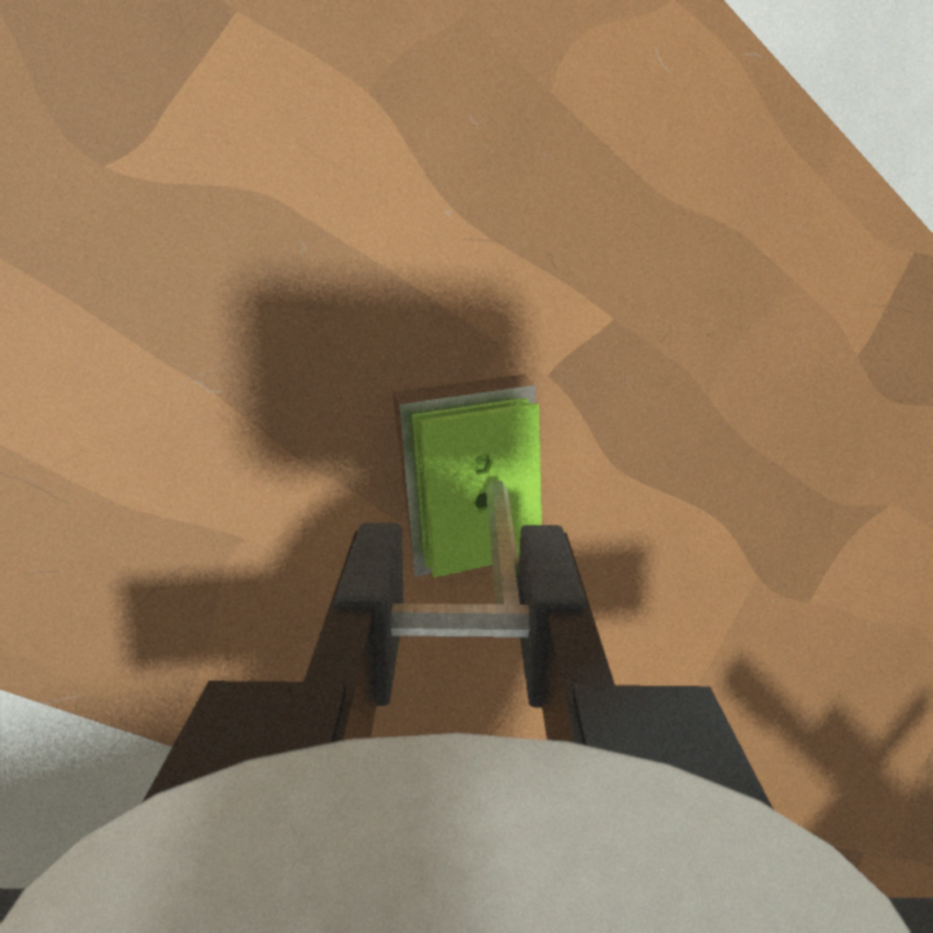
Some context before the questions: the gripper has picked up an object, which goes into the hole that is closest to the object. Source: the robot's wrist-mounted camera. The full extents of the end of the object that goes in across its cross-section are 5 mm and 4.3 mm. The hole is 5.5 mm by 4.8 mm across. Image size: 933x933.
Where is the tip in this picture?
[496, 489]
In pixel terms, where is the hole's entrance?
[483, 465]
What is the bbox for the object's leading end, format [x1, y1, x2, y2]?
[487, 480, 506, 497]
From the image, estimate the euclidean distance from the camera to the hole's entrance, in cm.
16.5 cm
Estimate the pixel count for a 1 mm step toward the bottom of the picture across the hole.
3.9
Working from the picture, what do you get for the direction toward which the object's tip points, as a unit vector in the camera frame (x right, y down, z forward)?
[0.00, -0.34, 0.94]
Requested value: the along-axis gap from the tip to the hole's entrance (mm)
8
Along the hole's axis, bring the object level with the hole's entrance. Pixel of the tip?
[483, 478]
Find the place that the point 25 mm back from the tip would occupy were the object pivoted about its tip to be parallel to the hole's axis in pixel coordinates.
[545, 528]
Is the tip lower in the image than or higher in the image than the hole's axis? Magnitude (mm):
3 mm lower
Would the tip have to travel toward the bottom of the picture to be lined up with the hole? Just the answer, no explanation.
No
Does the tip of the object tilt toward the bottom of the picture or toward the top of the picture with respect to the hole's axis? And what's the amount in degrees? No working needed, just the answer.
3° up
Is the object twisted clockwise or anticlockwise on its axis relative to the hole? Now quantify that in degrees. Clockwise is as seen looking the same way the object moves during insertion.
4° clockwise
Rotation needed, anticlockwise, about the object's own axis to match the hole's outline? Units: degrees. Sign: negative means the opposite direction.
4
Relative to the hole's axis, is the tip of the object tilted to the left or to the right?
Right
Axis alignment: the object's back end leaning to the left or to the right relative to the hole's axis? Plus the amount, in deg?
21° left
